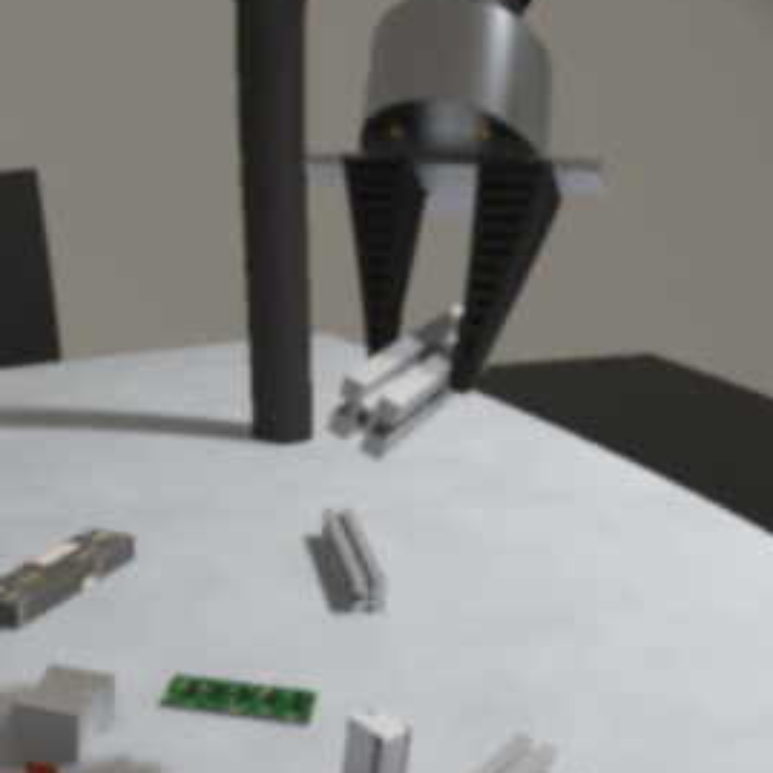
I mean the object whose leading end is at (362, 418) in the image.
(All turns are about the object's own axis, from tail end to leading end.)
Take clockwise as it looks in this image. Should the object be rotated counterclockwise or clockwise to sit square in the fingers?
Counterclockwise
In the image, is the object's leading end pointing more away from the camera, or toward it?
Toward
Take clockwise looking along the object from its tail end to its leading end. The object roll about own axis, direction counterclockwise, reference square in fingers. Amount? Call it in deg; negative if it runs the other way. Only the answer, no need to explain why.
23
